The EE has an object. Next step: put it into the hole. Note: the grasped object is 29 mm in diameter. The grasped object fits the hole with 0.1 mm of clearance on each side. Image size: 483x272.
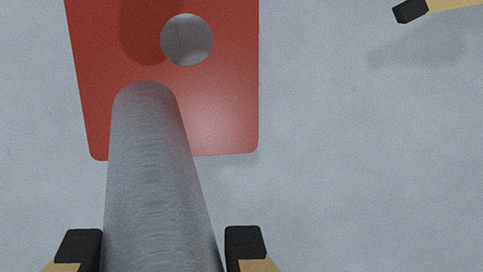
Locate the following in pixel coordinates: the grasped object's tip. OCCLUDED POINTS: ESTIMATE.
(145, 108)

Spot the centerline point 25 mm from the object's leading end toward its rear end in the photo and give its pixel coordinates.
(148, 137)

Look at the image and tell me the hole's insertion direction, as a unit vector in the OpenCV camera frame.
[-0.02, -0.33, 0.94]

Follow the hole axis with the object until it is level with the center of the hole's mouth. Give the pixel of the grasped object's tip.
(154, 79)

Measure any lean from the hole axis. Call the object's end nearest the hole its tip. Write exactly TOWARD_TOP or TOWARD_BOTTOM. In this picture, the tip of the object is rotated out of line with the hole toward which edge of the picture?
TOWARD_TOP

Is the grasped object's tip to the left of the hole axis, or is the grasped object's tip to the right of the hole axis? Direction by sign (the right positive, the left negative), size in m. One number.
-0.0182

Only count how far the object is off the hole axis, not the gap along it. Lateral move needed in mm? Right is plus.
18.2 mm

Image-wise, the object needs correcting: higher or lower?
Higher

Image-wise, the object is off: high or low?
Low

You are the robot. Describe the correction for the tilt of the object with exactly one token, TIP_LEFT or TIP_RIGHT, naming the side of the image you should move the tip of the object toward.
TIP_RIGHT

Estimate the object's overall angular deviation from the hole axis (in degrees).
11
